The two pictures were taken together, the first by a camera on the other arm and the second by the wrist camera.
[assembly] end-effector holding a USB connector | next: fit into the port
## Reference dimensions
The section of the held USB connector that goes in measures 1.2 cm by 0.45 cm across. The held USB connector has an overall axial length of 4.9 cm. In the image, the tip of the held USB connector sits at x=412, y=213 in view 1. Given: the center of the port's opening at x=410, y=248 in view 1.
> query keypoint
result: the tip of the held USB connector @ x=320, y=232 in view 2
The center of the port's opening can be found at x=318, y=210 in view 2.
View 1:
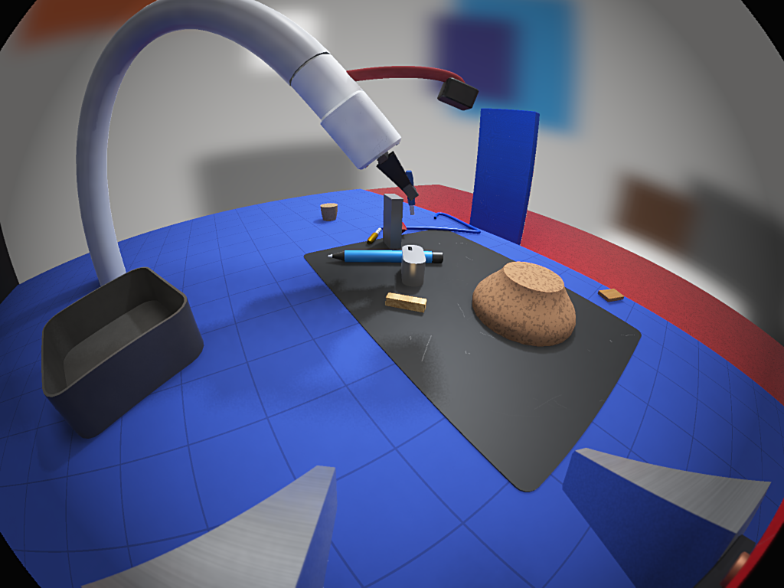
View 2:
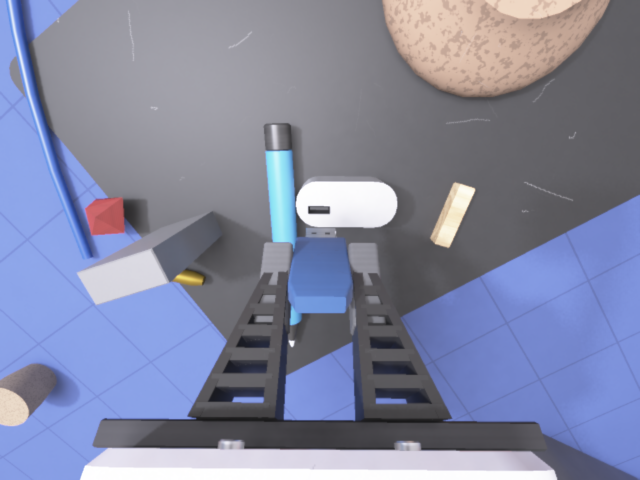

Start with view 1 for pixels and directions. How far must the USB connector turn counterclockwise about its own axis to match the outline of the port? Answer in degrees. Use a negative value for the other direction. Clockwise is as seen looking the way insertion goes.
0

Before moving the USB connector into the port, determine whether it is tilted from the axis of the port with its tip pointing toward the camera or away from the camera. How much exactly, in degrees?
Away, 1°

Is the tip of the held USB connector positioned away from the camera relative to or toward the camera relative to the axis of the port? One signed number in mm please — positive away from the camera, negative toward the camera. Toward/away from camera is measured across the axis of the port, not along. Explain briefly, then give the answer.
View 1: tip at x=412, y=213, port at x=410, y=248
View 2: tip at x=320, y=232, port at x=318, y=210
Let g be the gap along the axis, d the offset away from view 1's camera, and s the offset to the right in view 1
s ≈ -0.1 mm
In view 1 it looks 39.4 mm out along the axis: 0.93 g + 0.37 d = 39.4
In view 2 it looks 1.6 mm across the axis (right is positive): -1.0 d + 0.01 s = 1.6
Solving: g = 43.0 mm, d = -1.6 mm
Answer: -1.6

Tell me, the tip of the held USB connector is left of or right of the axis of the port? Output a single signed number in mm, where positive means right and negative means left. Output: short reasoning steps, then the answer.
Tip at x=412, y=213, port at x=410, y=248
Gap along the axis ≈ 43.0 mm
Pushed straight in, it lands at x=410, y=249
Its miss has a component of 0.0 px left
Scale that way ≈ 0.85 px/mm
Offset = 0.0 / 0.85 = 0.0 mm
Answer: 0.0
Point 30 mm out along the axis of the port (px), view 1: x=411, y=224
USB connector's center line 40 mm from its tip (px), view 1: x=409, y=178
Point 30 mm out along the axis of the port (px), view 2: x=317, y=224
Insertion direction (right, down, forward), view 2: [0.02, -0.30, 0.95]
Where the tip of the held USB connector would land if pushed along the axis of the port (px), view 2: x=321, y=210

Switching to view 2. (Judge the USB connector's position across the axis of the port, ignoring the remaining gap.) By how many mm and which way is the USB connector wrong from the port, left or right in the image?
1.5 mm right
